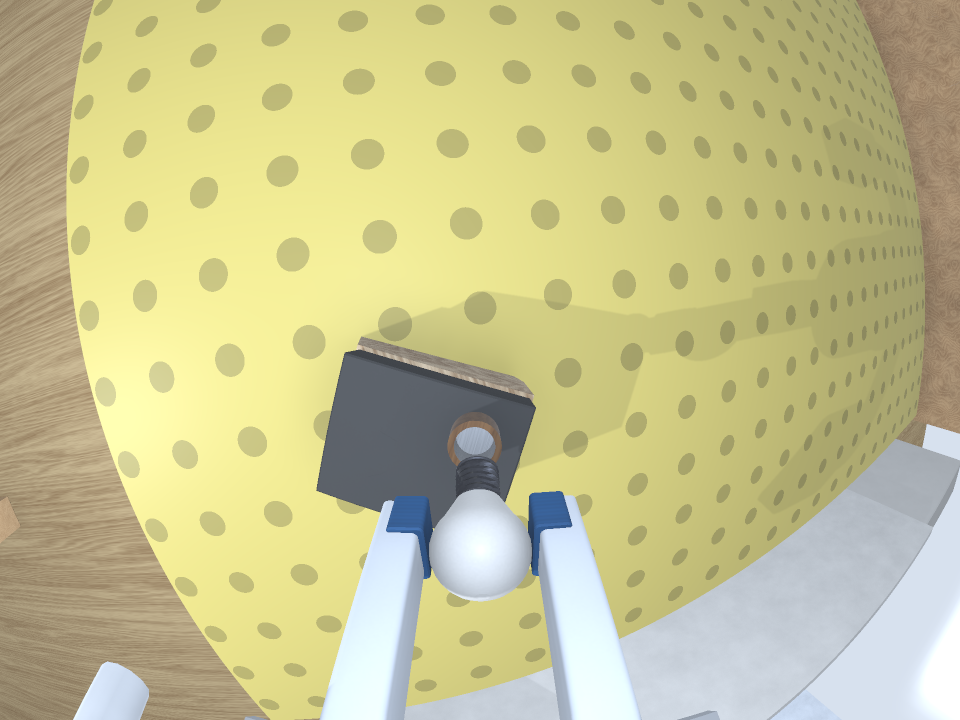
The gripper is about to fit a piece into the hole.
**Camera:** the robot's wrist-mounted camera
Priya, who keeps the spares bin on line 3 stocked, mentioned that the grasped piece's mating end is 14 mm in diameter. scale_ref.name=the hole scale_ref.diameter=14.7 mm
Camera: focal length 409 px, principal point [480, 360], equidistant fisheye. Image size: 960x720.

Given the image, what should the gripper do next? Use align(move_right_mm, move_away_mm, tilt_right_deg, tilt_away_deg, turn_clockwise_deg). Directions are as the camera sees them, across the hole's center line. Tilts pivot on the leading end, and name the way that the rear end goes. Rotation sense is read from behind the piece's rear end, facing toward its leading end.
align(-1.1, -3.5, -3, -29, 0)
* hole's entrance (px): [474, 447]
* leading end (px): [477, 469]
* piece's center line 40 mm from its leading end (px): [481, 580]
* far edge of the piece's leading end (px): [476, 482]
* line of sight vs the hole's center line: 17.0°
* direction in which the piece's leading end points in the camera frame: [-0.03, -0.55, 0.83]
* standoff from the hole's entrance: 13.4 mm
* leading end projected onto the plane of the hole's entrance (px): [477, 456]
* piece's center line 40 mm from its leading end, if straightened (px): [476, 526]
